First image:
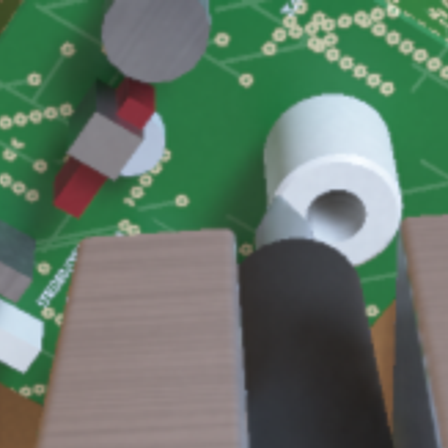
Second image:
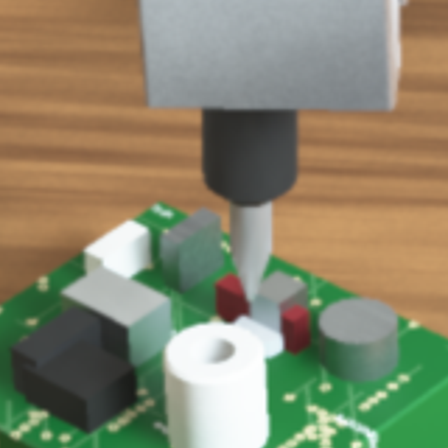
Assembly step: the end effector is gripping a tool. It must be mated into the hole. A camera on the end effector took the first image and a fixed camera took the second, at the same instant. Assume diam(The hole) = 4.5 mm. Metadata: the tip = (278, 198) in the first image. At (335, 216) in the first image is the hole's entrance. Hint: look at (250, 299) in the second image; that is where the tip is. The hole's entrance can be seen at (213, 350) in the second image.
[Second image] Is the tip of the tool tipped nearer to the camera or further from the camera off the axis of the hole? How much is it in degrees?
1° further
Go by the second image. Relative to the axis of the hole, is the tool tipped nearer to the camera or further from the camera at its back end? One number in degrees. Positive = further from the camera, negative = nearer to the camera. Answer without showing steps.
-1
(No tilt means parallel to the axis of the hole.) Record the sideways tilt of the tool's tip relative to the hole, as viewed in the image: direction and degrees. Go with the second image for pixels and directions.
Left, 2°
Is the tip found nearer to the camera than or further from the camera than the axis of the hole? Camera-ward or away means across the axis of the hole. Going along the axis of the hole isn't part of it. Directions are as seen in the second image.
further
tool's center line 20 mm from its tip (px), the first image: (298, 339)
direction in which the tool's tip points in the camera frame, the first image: [0.06, -0.62, 0.78]
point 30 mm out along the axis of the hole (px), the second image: (197, 88)
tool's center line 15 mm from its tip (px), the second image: (250, 172)
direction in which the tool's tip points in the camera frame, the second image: [0.01, 0.86, 0.52]
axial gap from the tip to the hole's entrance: 0.3 cm
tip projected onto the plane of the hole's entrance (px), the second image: (252, 324)
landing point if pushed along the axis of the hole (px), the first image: (276, 178)
